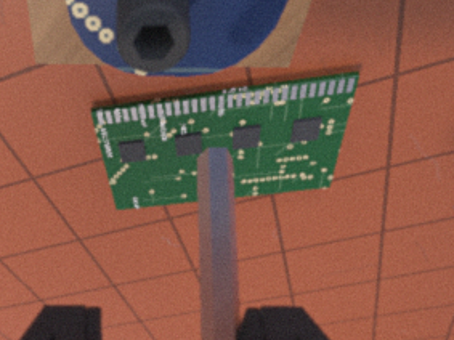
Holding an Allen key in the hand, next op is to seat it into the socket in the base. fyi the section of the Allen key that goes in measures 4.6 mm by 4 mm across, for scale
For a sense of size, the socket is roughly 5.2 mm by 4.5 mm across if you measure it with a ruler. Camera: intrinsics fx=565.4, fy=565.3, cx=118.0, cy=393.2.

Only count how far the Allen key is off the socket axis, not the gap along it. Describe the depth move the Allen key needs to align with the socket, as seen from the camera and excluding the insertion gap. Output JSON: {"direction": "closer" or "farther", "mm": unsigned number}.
{"direction": "closer", "mm": 10.6}

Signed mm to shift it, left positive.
6.7 mm

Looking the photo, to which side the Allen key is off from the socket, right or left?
Right

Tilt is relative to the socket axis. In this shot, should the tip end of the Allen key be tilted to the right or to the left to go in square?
It should be tilted to the left.

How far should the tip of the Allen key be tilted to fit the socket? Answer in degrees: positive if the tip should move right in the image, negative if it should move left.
-2°

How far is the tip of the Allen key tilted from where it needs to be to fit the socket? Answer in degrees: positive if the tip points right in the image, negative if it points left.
+2°
